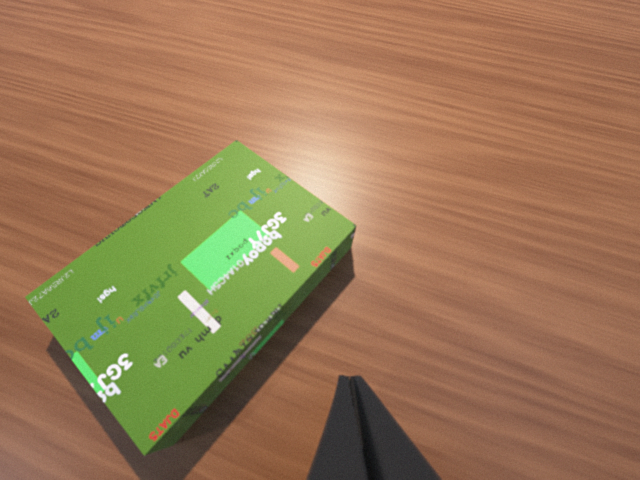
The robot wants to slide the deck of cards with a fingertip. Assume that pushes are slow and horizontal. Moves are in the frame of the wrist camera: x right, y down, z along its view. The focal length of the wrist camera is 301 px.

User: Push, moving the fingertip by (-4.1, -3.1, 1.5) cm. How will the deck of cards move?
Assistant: It slides along with almost no turn.
